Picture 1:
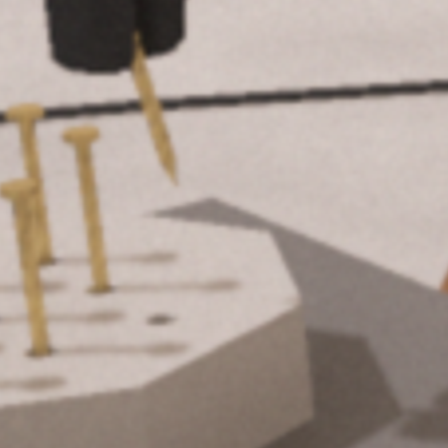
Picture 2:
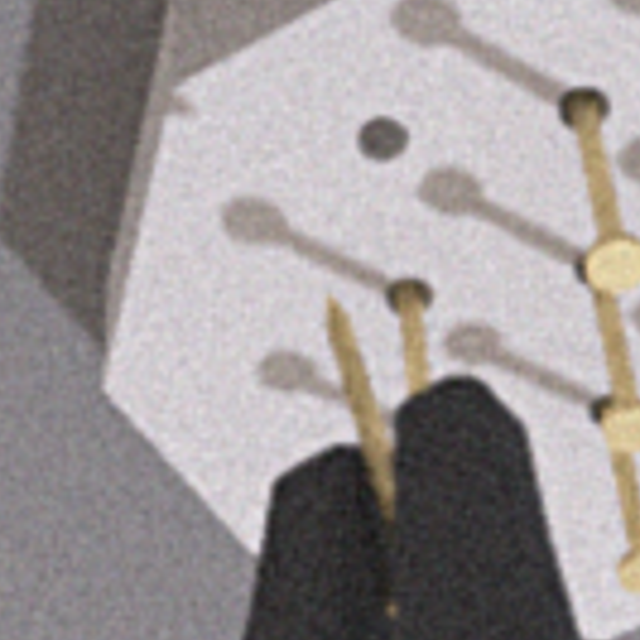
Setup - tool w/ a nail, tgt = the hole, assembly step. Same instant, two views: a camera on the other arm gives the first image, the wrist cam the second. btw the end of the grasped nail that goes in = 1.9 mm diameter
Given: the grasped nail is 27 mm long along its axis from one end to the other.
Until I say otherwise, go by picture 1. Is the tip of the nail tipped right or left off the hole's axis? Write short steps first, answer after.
Tip at (176, 185)
10 mm back along its center line: (147, 96)
If it were straight, that would be at (164, 93)
The difference has a component of 17.5 px left
At about 9.59 px/mm, that's 17.5 / 9.59 = 1.8 mm
Its tail end leans asin(1.8 / 10) = 10° that way, so its tip points right
=> Right
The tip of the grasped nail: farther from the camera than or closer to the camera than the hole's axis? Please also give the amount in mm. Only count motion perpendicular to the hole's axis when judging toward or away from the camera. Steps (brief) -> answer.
Picture 1: tip at (176, 185), hole at (162, 318)
Picture 2: tip at (328, 293), hole at (382, 139)
Let g be the gap along the axis, d the offset away from picture 1's camera, and s the offset to the right in picture 1
s ≈ 3.2 mm
In picture 1 it looks 13.9 mm out along the axis: 0.95 g + 0.32 d = 13.9
In picture 2 it looks 9.6 mm out along the axis: 0.56 g + 0.76 d - 0.33 s = 9.6
Solving: g = 13.2 mm, d = 4.3 mm
=> Farther, 4.3 mm
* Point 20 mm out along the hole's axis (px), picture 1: (138, 137)
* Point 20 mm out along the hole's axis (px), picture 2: (401, 318)
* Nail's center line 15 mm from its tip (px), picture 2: (378, 455)
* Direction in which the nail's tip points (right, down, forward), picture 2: [-0.23, -0.73, 0.64]
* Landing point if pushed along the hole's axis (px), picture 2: (320, 178)
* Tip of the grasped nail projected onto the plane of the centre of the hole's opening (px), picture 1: (190, 303)
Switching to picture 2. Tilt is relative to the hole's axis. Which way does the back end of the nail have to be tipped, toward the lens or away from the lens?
Toward the lens
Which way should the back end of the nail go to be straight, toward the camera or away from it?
Toward the camera, by 6°.
